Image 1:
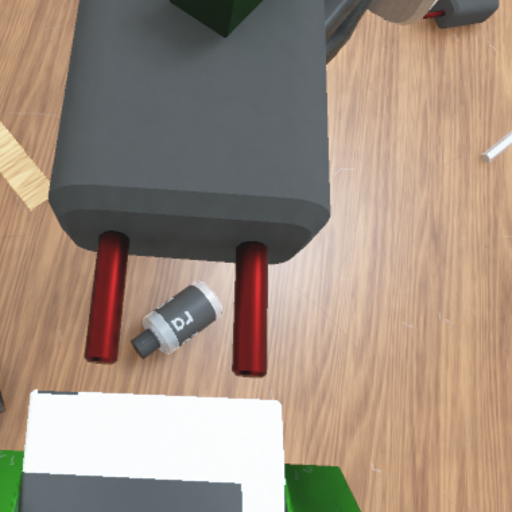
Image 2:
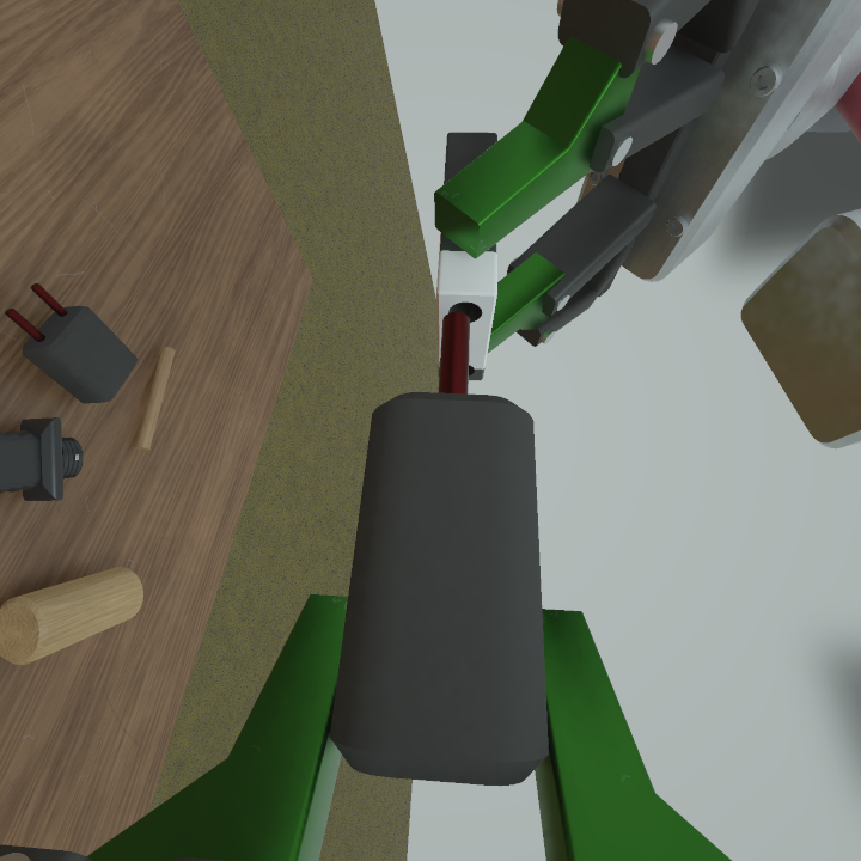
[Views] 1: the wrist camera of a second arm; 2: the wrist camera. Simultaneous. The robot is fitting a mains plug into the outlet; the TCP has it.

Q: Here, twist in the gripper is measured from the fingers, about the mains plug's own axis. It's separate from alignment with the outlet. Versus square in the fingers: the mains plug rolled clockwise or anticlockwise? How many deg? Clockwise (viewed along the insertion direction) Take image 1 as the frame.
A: 0°

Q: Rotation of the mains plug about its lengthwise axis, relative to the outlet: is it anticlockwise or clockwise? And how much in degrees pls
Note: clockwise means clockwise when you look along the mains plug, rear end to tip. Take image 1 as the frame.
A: 0°

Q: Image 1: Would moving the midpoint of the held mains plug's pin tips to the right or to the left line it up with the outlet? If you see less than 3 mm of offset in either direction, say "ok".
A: ok

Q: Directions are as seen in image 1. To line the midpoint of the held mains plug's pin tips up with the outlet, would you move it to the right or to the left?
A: Left

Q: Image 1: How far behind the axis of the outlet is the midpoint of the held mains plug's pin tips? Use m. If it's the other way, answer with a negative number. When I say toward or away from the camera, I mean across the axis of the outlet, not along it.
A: 0.002

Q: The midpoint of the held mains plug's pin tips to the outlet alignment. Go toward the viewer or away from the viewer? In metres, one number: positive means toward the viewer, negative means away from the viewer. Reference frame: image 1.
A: 0.002

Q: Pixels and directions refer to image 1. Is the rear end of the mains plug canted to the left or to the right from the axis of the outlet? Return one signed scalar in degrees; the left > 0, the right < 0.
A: -3
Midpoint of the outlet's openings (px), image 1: (154, 396)
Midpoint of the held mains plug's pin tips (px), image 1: (174, 369)
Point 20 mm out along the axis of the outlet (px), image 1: (158, 243)
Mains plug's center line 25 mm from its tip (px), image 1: (186, 191)
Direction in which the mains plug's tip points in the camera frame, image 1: [-0.09, 0.95, -0.30]
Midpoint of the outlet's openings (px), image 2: (463, 344)
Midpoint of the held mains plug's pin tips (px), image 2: (454, 353)
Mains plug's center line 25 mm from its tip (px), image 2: (449, 486)
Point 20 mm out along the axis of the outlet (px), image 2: (459, 444)
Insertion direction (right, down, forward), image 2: [0.06, -0.92, 0.38]
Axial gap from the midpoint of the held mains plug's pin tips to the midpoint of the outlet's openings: 0.003 m
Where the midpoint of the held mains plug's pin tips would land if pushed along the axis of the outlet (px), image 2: (455, 337)
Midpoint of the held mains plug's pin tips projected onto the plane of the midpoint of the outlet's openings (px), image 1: (173, 397)
